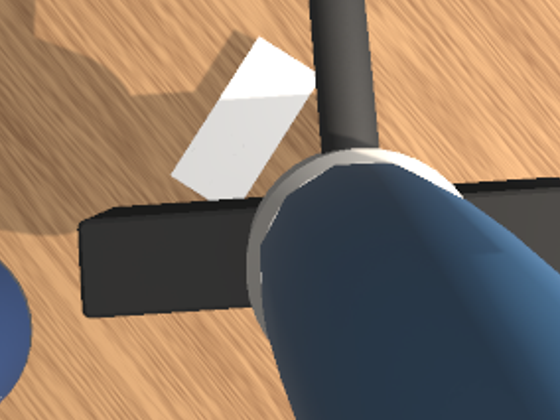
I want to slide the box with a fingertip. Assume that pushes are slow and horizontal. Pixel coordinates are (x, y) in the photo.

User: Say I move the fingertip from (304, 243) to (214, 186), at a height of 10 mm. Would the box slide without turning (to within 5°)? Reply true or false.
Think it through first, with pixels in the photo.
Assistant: In the photo, it goes mostly left.
The center of mass is at (246, 125).
The push's line passes below the center of mass.
Pushing left, below the center of mass, turns it clockwise.
Answer: false
